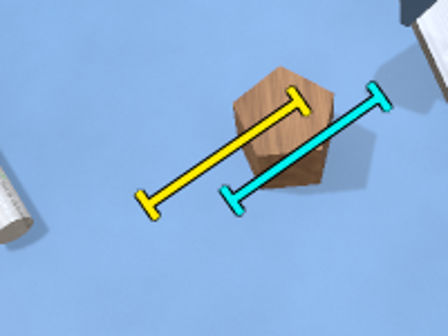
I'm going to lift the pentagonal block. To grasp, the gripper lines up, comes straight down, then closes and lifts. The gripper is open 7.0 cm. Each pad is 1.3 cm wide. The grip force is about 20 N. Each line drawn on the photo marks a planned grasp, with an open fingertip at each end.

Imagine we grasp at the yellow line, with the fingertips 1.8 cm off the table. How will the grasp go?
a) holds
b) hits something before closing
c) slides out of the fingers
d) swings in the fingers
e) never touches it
b
